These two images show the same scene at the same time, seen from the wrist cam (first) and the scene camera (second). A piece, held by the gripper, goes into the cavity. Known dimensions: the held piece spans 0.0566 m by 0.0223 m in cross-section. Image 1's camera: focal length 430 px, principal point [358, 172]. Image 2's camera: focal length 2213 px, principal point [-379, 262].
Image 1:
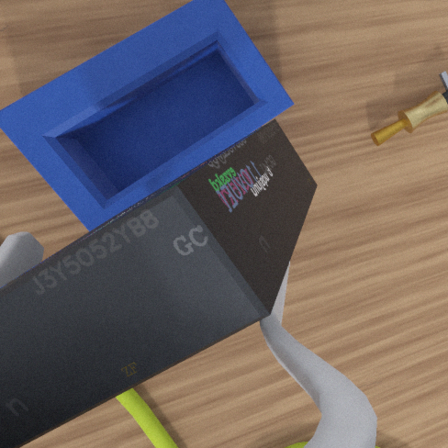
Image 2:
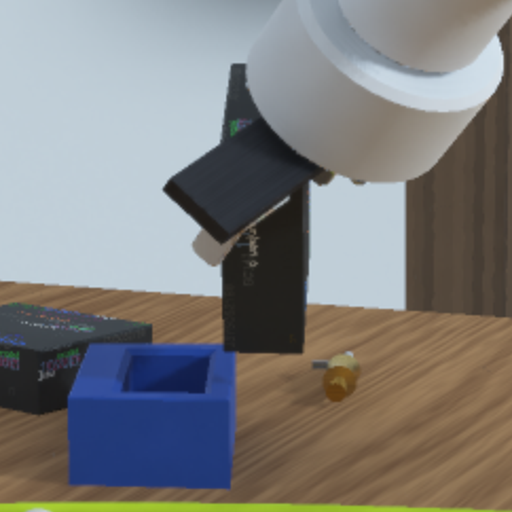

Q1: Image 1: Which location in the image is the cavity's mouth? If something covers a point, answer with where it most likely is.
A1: [162, 117]
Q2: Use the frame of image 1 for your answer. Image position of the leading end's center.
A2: [216, 199]
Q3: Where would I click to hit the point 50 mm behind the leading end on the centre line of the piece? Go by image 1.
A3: [124, 286]
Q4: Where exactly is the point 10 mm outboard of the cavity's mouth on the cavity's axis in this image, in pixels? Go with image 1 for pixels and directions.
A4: [157, 115]
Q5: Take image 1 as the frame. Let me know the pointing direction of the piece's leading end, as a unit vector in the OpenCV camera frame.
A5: [0.01, -0.25, 0.97]
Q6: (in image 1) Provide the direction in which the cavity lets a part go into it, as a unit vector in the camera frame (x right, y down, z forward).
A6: [-0.29, -0.06, 0.96]
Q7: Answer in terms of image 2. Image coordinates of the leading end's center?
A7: [267, 303]
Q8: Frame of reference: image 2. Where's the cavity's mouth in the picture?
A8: [166, 369]
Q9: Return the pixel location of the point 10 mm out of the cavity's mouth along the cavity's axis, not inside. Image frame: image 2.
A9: [165, 337]
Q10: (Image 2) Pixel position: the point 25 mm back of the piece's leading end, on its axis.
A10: [266, 231]
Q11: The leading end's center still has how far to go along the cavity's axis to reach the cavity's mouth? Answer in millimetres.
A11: 20.6 mm
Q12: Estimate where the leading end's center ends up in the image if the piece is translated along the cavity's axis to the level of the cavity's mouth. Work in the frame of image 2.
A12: [268, 370]
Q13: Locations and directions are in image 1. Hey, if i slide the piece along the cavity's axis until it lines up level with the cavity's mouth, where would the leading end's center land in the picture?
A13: [217, 192]
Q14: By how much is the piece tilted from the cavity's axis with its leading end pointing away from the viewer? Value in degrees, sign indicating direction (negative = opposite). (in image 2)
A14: 21
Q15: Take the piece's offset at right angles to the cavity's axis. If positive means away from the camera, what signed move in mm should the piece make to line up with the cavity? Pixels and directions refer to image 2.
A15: +1.3 mm
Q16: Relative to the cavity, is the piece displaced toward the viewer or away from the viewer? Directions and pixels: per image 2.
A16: Toward the viewer
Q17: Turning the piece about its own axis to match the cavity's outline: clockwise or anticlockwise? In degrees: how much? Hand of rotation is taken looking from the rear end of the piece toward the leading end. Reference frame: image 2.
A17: anticlockwise, 2°
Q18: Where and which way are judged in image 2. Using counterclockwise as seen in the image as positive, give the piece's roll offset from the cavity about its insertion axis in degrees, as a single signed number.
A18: -2
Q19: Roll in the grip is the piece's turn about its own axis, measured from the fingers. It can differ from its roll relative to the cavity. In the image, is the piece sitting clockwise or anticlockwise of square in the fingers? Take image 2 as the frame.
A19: anticlockwise
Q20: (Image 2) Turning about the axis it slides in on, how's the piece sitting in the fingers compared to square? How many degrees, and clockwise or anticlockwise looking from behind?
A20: 31 degrees anticlockwise
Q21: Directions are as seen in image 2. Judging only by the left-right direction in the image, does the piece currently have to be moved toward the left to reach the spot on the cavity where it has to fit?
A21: Yes
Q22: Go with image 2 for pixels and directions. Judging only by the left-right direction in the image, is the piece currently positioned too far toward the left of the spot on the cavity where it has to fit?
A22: No
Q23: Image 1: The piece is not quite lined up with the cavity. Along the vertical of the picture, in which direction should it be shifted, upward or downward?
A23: Upward
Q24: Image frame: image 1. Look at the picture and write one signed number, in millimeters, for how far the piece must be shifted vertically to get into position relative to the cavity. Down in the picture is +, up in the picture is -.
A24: -24.9 mm
